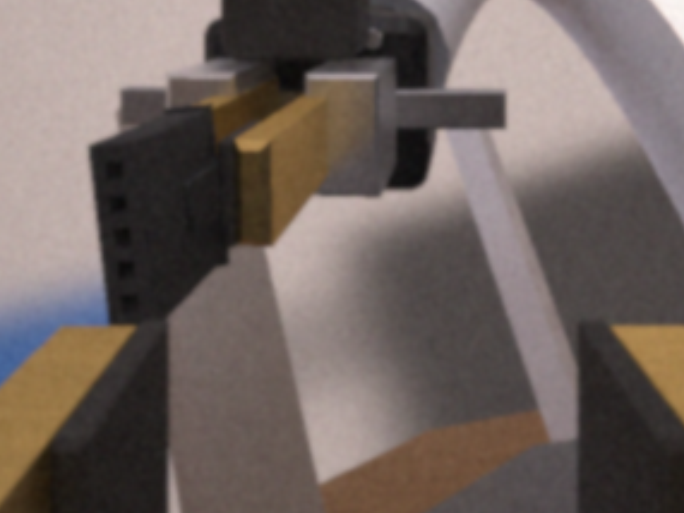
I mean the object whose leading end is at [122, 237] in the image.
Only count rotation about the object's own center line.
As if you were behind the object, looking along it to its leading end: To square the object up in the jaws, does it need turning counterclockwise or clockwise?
counterclockwise
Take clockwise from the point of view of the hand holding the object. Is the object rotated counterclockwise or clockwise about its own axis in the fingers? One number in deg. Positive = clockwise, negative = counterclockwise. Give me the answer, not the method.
6
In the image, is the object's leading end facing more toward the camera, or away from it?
toward
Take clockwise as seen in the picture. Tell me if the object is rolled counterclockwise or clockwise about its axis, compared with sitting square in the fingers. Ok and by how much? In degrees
counterclockwise, 6 deg
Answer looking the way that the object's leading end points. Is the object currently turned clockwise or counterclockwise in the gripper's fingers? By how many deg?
clockwise, 6 deg
